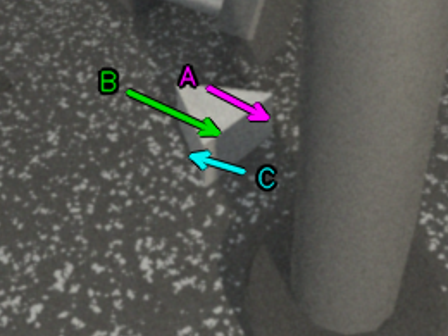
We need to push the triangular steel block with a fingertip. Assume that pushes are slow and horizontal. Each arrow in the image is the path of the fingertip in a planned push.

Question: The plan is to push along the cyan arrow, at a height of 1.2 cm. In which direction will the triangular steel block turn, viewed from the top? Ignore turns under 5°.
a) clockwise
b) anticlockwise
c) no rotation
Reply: a
